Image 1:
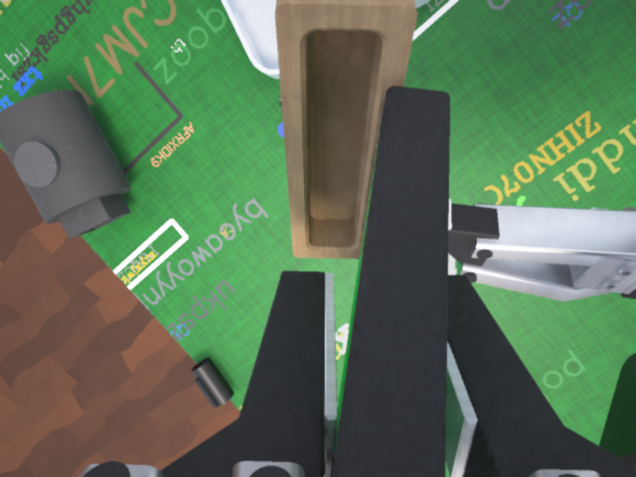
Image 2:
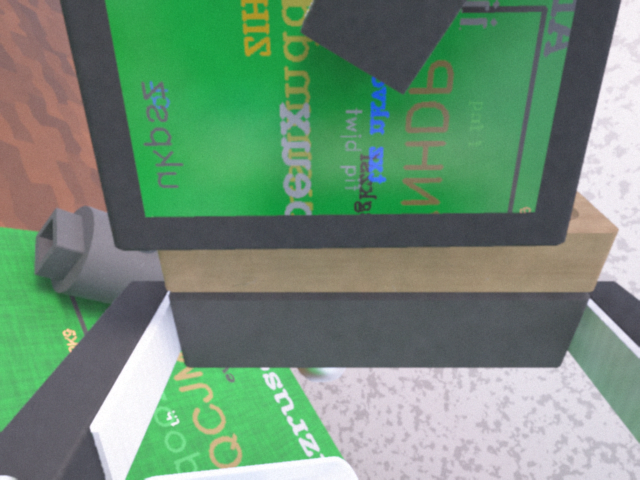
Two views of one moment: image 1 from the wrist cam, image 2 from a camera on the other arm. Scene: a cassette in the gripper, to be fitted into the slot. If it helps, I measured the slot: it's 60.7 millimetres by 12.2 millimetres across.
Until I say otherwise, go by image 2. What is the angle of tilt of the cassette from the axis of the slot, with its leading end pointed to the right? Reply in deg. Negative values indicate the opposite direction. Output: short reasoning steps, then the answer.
Leading end at [337, 234]
20 mm back along its center line: [338, 83]
If it were straight, that would be at [341, 87]
The difference has a component of 4.8 px to the left
At about 8.39 px/mm, that's 4.8 / 8.39 = 0.6 mm
Its back end leans asin(0.6 / 20) = 2° that way, so its leading end points to the right
Final answer: +2

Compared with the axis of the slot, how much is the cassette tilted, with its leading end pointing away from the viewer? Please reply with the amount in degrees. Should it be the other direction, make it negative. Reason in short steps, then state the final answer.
If it were straight, the cassette would be seen about 58° from end-on
It's seen about 67° from end-on
Its back end leans 67 - 58 = 9° away from the viewer, so its leading end points toward the viewer
Final answer: -9

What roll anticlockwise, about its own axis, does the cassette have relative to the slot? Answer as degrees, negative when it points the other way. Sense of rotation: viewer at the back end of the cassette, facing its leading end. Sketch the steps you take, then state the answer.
Across its leading end, its midline runs from [132, 236] to [545, 231]
Matched to the slot, that would run from [132, 236] to [545, 231]
So it's rolled about 0°
Final answer: 0

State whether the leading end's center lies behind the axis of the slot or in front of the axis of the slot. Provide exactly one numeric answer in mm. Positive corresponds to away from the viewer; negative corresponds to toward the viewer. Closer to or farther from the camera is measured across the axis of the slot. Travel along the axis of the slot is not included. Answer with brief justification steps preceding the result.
Image 2: leading end at [337, 234], slot at [378, 199]
Image 1: leading end at [393, 198], slot at [336, 171]
Let g be the gap along the axis, d the offset away from image 2's camera, and s the offset to the right in image 2
s ≈ -5.8 mm
In image 2 it looks -5.2 mm out along the axis: 0.89 g + 0.46 d + 0.02 s = -5.2
In image 1 it looks 12.5 mm across the axis (right is positive): -0.99 d + 0.14 s = 12.5
Solving: g = 1.2 mm, d = -13.4 mm
Final answer: -13.4
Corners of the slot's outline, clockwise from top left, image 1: [304, 32], [384, 34], [354, 250], [309, 249]
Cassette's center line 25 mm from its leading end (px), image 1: [382, 300]
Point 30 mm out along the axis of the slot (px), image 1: [336, 300]
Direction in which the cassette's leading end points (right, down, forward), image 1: [0.17, -0.82, 0.55]
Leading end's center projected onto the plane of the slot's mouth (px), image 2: [337, 241]
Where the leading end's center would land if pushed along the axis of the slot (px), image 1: [392, 194]
